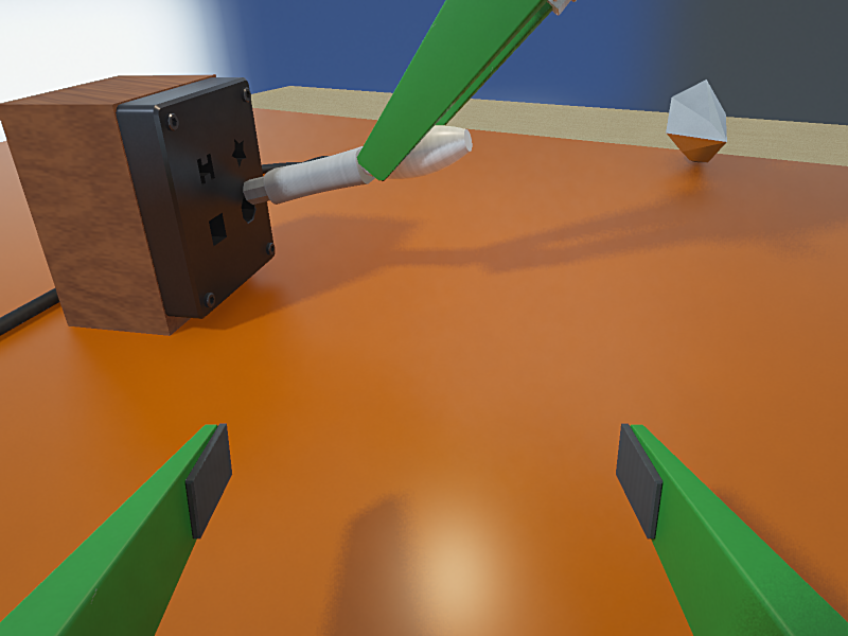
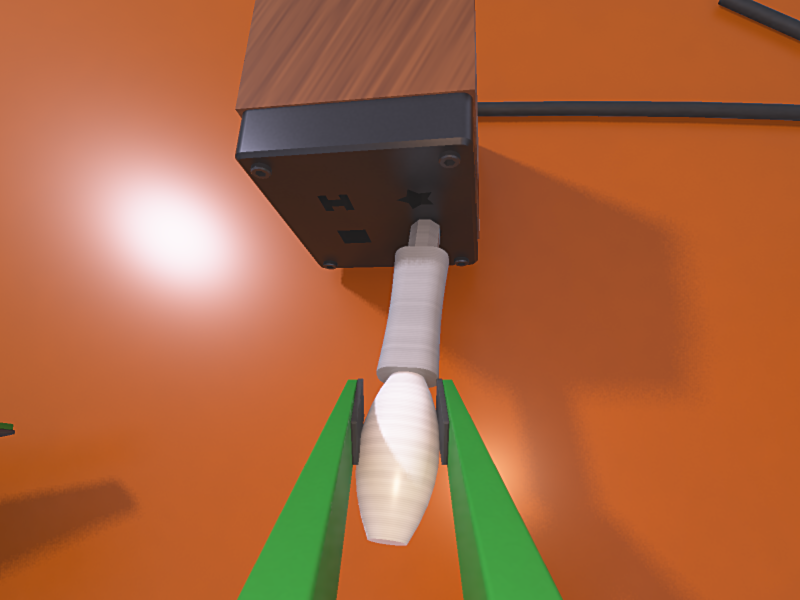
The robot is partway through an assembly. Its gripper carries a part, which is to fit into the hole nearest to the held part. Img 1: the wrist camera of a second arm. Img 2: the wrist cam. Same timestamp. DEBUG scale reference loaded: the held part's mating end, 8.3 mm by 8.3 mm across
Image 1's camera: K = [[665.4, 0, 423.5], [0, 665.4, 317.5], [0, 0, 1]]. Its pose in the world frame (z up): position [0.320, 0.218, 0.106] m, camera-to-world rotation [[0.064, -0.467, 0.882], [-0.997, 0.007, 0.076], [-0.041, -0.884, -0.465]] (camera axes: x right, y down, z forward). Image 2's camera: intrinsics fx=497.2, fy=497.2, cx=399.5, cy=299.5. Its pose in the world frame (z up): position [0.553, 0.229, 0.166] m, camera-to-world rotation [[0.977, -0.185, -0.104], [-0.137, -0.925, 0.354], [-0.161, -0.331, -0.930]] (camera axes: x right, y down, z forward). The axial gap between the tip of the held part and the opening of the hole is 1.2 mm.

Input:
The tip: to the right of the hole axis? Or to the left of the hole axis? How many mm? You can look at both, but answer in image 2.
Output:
Right, 0.2 mm

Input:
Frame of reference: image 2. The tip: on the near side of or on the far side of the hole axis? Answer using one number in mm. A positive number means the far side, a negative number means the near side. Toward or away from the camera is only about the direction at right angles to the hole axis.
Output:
-5.8

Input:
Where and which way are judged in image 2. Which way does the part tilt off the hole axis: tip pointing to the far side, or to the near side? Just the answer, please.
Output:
Far side

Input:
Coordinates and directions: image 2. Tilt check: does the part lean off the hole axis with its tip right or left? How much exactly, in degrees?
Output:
Right, 4°

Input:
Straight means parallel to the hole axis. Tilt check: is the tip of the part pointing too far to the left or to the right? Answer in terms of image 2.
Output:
right
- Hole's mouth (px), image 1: (248, 208)
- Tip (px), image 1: (250, 192)
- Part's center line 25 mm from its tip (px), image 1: (309, 178)
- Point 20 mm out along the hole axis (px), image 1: (299, 210)
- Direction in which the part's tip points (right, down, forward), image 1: [-0.92, 0.13, 0.38]
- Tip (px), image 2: (425, 228)
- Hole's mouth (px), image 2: (425, 234)
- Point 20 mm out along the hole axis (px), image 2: (423, 296)
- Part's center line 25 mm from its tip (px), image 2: (417, 300)
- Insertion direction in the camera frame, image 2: [0.04, -0.94, 0.33]
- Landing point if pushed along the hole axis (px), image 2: (426, 225)
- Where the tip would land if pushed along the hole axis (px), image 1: (247, 192)
